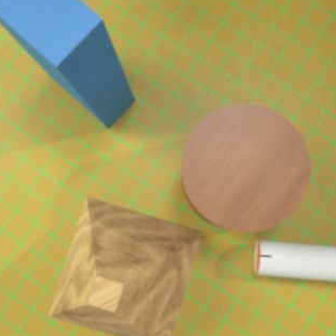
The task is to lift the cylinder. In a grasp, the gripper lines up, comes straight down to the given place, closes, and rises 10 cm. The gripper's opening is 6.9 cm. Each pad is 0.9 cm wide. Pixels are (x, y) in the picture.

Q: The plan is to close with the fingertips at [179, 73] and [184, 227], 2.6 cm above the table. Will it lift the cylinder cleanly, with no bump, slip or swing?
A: No
